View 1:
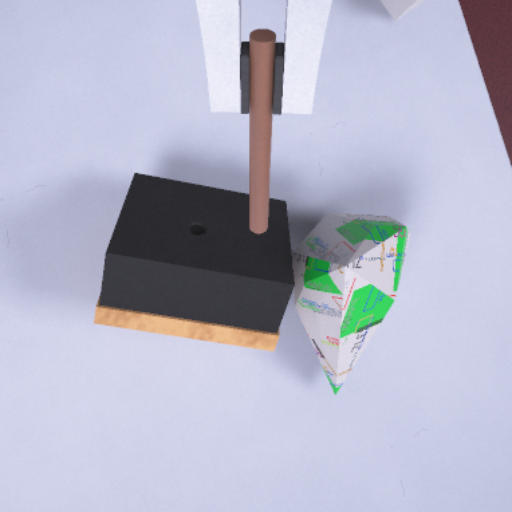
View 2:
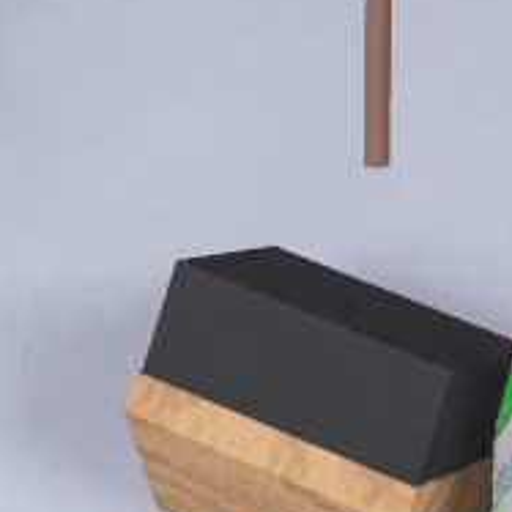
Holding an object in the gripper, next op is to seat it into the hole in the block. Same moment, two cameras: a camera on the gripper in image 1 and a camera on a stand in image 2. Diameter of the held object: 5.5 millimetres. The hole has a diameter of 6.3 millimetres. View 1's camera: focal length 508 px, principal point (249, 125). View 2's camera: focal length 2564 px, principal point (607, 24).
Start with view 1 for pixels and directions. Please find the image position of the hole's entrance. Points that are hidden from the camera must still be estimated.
(197, 228)

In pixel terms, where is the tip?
(258, 225)

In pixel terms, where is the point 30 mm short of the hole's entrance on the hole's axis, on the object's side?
(211, 166)

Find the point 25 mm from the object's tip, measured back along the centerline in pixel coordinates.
(259, 166)

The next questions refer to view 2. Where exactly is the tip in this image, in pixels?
(376, 164)

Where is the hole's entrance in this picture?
(336, 300)

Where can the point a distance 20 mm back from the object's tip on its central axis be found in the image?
(377, 70)

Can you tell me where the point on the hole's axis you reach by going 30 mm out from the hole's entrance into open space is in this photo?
(376, 174)

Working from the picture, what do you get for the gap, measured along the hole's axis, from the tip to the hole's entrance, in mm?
39.1

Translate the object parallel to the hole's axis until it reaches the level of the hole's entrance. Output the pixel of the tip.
(320, 341)

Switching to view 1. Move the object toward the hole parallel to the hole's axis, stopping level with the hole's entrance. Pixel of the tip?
(231, 317)

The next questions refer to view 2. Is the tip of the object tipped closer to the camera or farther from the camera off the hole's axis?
Farther

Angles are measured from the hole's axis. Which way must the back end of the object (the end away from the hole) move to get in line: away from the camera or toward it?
Away from the camera

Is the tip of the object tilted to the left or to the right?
The tip is tilted to the right.

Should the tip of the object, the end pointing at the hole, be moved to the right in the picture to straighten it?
No

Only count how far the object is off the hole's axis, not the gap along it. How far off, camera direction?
43.5 mm too close to the camera.

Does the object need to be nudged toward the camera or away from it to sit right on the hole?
Away from it

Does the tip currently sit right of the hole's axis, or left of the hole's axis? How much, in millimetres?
0.7 mm left
